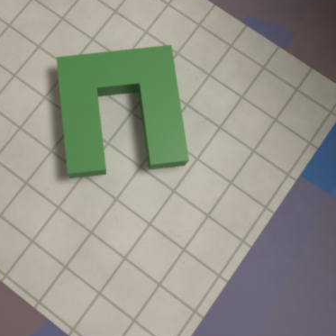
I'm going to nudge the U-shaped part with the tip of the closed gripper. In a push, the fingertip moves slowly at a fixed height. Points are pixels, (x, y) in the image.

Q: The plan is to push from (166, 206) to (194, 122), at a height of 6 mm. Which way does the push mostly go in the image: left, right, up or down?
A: up

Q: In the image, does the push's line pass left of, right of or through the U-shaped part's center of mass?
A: Right of it

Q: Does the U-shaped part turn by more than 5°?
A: Yes.
